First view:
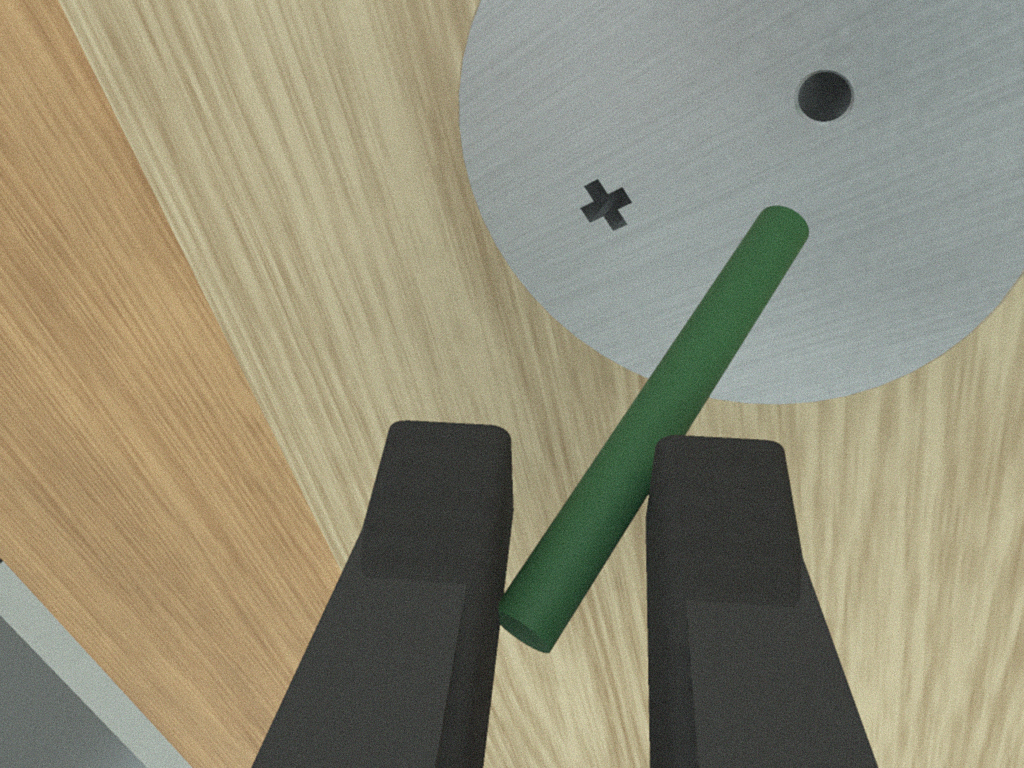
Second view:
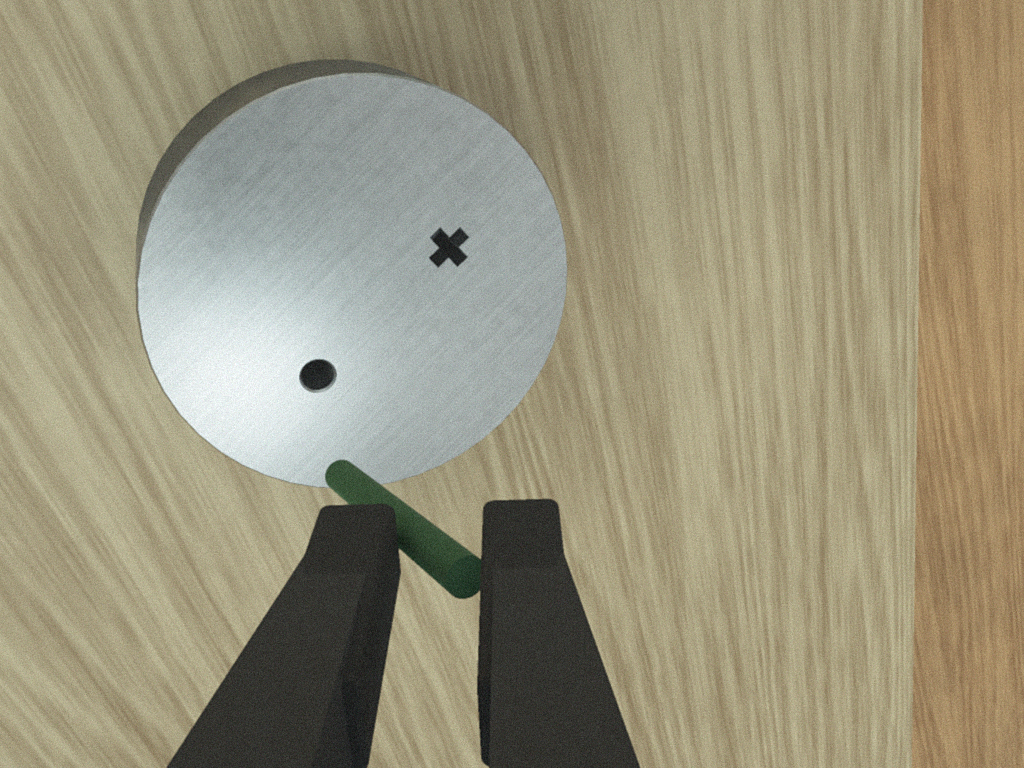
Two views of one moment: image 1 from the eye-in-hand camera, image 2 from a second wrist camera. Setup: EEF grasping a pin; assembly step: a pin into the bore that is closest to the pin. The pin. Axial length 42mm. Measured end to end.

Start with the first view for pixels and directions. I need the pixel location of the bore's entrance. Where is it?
(823, 98)
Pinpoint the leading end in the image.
(783, 226)
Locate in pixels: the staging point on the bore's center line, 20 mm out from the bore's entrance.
(782, 179)
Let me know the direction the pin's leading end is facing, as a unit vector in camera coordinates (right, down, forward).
[0.55, -0.72, 0.43]
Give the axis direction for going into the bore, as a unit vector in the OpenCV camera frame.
[0.44, -0.61, 0.66]
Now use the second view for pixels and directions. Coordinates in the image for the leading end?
(340, 475)
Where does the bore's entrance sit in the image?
(318, 376)
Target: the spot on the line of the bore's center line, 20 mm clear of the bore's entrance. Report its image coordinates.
(340, 428)
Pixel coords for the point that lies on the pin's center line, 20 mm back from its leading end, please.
(390, 515)
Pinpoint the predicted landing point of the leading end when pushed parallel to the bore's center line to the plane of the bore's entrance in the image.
(305, 386)
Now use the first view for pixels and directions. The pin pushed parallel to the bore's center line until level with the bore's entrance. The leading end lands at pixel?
(848, 89)
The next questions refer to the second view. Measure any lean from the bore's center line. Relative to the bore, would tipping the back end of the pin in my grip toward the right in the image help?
No
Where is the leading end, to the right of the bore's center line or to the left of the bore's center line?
left
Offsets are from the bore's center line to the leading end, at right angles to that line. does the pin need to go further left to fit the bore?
no
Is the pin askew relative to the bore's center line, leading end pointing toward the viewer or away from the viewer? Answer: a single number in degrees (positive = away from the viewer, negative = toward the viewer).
11
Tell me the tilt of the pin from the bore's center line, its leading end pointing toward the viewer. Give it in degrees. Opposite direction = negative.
-11
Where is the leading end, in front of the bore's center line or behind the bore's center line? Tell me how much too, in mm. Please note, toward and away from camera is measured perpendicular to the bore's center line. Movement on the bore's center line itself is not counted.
0.9 mm behind
